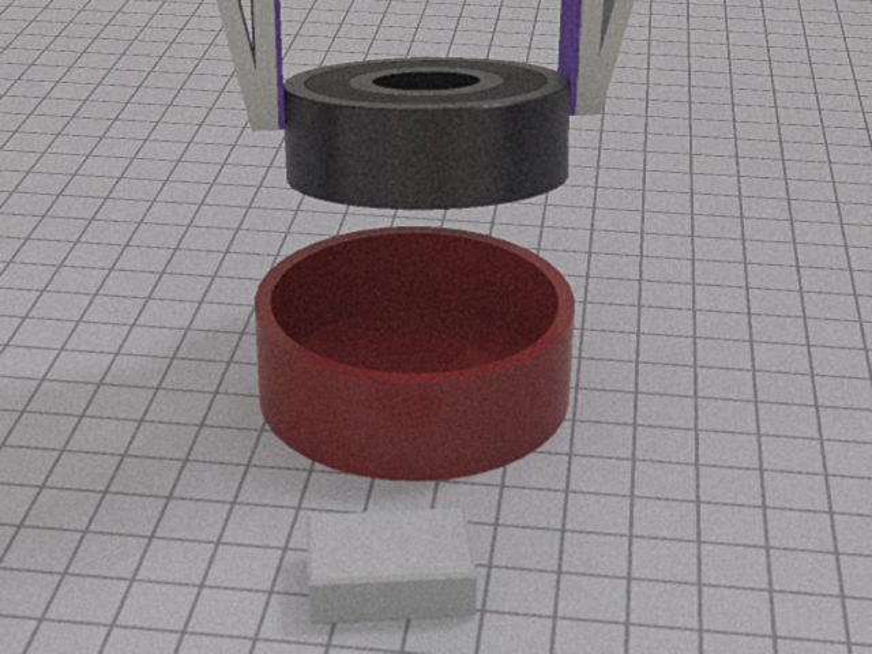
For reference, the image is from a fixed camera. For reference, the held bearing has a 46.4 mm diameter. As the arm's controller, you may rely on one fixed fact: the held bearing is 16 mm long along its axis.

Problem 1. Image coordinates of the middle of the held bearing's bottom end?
(427, 174)
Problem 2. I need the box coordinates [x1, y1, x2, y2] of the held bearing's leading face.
[286, 144, 567, 210]
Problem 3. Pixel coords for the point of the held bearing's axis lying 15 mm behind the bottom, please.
(426, 83)
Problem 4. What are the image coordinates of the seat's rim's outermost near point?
(413, 373)
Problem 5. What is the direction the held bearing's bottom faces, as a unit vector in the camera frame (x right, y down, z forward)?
[0.01, 0.95, 0.32]
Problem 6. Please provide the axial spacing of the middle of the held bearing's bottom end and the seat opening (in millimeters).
15.7 mm
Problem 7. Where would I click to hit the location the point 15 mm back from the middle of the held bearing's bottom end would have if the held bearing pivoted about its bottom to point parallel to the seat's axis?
(428, 89)
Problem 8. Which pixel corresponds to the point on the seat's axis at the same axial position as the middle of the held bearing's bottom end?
(415, 210)
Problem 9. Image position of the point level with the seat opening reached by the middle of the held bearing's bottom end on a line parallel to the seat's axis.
(426, 259)
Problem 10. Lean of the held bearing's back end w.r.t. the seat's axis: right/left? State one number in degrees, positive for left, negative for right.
1
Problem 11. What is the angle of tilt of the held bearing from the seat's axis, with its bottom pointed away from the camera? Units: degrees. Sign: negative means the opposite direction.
-11
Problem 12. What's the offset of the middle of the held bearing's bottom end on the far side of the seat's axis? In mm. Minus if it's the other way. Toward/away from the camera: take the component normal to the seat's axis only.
13.5
